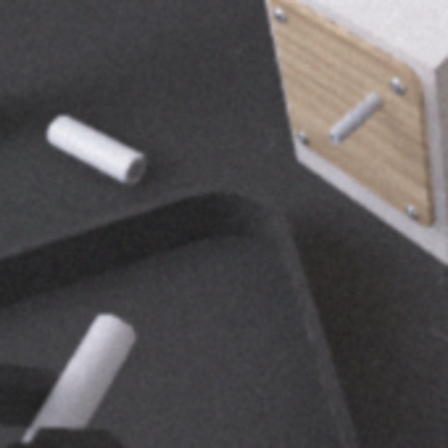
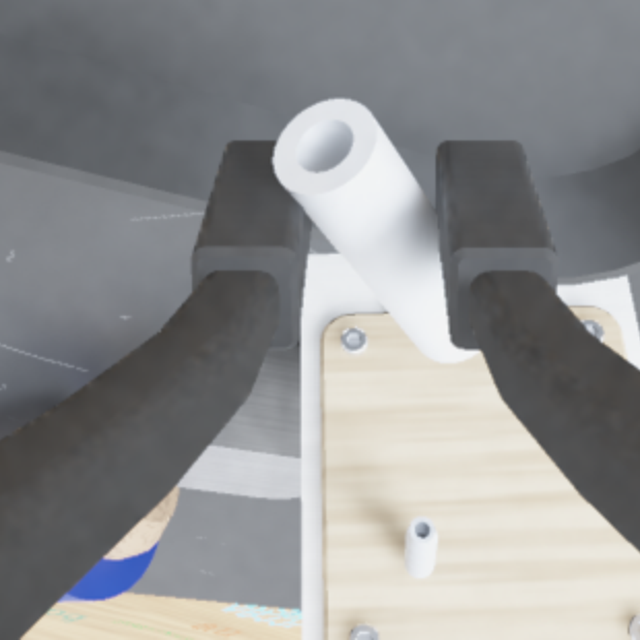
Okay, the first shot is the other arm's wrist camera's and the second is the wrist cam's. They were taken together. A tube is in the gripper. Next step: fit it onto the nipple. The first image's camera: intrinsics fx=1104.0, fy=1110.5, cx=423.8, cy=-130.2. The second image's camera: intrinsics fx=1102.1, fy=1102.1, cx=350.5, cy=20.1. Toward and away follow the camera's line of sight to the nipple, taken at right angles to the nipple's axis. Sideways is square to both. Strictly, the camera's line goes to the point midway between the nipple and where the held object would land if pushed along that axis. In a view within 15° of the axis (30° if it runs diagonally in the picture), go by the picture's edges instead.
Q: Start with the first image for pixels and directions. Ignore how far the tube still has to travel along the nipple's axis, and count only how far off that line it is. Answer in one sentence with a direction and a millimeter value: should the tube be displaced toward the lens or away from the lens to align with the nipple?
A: It should be displaced 1.6 mm toward the lens.
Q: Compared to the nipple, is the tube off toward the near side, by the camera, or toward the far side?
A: Toward the far side, 1.6 mm.
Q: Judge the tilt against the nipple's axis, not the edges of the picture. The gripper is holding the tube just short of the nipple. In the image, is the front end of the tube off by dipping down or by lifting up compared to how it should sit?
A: up
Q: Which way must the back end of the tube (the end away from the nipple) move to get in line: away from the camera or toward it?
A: Away from the camera
